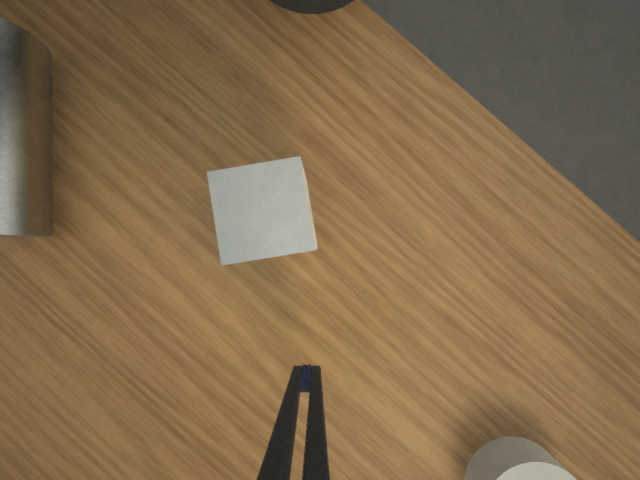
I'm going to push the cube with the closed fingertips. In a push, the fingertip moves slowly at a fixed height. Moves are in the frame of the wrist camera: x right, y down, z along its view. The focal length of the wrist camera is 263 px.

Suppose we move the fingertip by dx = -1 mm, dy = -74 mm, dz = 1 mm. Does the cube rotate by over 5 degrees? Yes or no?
Yes

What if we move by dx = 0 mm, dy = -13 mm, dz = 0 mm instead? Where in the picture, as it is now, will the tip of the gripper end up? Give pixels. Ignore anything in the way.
(307, 346)

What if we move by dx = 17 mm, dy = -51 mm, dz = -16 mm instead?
(340, 282)

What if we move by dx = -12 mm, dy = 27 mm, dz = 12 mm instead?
(287, 405)

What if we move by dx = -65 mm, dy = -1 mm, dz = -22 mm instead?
(169, 391)

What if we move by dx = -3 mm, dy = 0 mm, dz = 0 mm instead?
(301, 369)
